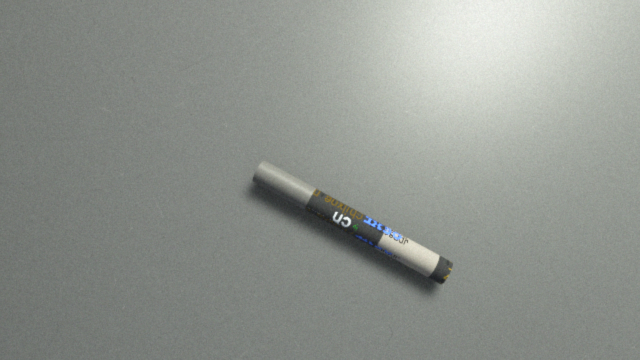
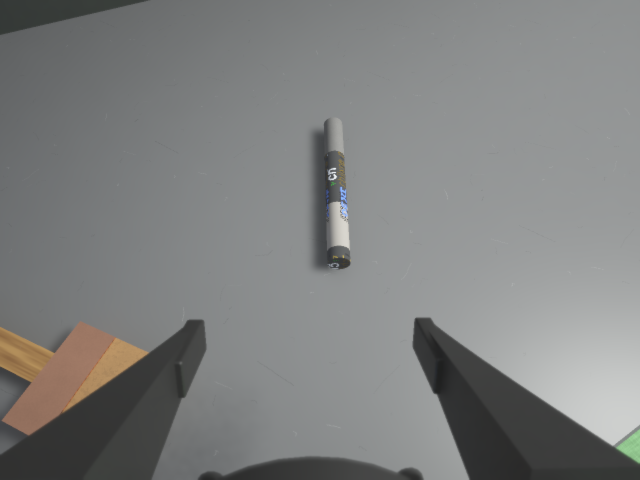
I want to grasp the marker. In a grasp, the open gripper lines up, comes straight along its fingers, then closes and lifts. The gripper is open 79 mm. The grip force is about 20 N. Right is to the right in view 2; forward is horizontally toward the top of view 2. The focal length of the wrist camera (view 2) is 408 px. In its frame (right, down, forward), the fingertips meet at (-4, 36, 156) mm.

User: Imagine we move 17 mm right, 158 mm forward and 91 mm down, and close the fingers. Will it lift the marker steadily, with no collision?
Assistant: Yes.
